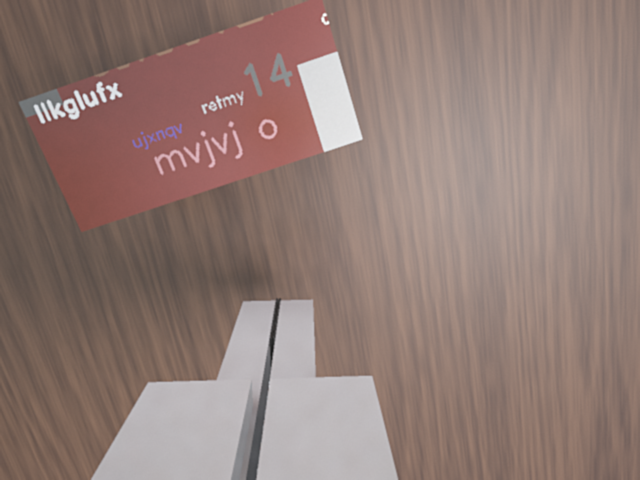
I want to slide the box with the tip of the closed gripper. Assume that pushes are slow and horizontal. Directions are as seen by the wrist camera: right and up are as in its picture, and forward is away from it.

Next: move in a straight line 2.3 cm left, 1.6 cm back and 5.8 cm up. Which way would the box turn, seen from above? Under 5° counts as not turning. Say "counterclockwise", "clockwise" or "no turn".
clockwise

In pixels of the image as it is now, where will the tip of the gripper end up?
[191, 120]

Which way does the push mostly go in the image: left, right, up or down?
up

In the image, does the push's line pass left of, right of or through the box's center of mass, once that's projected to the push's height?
Left of it
